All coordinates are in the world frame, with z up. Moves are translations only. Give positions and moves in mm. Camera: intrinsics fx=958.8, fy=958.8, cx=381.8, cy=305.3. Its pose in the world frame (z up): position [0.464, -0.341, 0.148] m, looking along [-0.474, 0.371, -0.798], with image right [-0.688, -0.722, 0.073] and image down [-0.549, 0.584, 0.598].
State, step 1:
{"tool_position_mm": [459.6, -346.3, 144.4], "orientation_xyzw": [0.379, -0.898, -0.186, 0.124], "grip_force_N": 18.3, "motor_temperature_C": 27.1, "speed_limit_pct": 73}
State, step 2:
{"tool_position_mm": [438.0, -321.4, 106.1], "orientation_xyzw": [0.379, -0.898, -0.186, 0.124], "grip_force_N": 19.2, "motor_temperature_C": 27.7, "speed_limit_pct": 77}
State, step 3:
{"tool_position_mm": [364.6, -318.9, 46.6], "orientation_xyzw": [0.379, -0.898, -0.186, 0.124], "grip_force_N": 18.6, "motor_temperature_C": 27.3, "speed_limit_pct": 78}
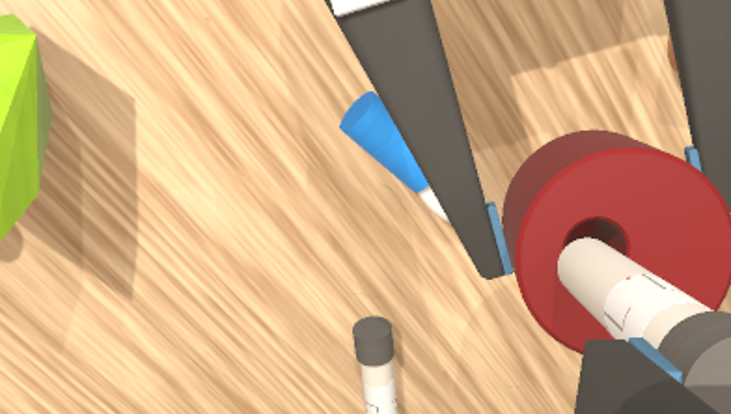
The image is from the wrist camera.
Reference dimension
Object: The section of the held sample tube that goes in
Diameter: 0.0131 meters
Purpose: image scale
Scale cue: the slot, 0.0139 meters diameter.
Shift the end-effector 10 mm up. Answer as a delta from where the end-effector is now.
[0.0, 0.0, 10.0]
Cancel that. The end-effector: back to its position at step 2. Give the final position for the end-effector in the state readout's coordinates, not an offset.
[438.0, -321.4, 106.1]
